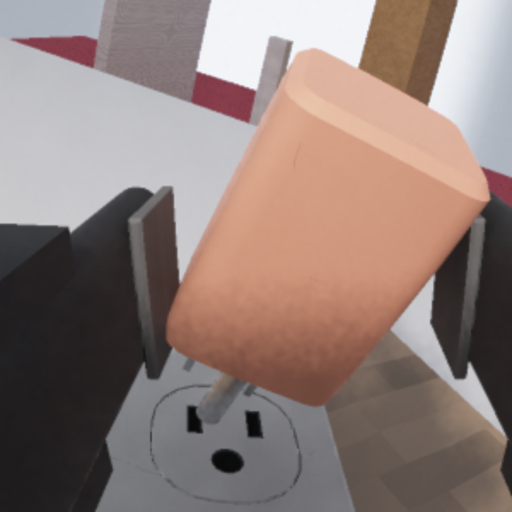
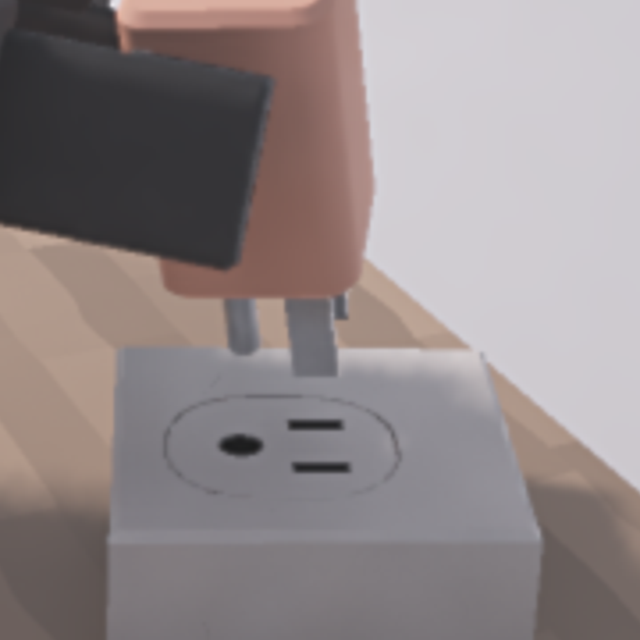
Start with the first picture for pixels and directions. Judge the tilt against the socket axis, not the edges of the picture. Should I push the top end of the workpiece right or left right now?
Left
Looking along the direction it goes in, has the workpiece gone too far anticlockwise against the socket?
No
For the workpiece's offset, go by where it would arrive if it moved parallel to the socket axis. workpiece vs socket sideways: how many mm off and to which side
4 mm, left
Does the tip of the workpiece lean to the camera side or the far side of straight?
It leans to the far side, by 7°.
